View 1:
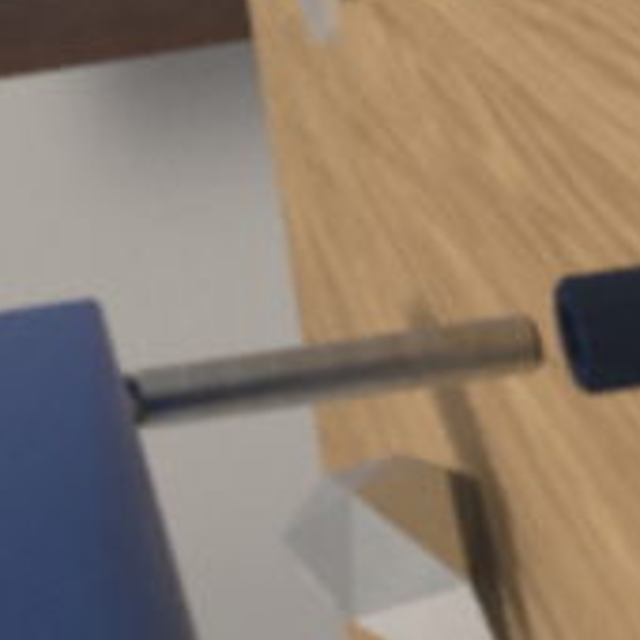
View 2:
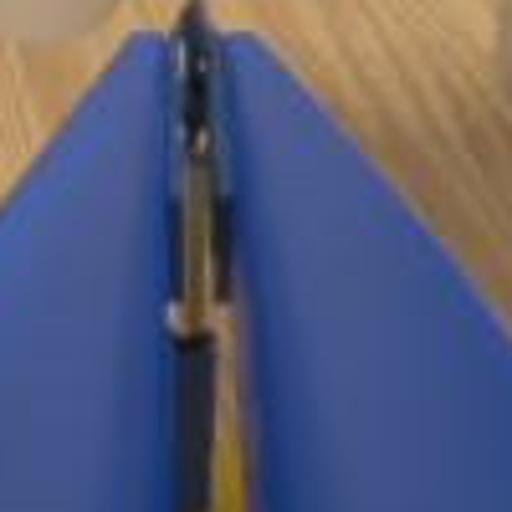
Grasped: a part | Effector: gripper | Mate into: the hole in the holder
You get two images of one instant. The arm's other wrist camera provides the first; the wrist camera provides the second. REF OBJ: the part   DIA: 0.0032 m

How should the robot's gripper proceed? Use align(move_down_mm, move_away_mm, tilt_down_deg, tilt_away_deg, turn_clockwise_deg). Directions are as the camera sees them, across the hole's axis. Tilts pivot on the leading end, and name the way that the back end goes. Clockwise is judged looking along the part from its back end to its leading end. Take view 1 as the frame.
align(0.0, 0.0, 0, 0, 0)
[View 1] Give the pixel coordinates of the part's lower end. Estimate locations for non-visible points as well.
[536, 341]
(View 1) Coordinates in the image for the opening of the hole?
[569, 336]
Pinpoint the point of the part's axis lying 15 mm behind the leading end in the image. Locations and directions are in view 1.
[263, 381]
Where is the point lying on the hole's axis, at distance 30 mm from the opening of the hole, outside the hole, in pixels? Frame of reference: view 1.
[28, 415]
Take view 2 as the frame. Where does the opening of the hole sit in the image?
[187, 340]
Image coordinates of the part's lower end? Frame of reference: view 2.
[188, 327]
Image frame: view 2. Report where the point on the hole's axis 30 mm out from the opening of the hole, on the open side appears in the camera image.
[192, 101]
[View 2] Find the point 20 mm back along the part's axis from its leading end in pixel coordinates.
[191, 173]
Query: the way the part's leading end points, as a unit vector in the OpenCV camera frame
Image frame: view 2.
[0.00, 0.90, 0.45]
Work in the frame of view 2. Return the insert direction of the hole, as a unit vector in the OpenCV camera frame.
[0.00, 0.90, 0.45]
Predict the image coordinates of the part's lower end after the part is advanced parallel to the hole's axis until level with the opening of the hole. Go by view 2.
[188, 340]
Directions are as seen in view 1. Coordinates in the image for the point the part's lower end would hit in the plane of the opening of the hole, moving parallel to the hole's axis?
[569, 336]
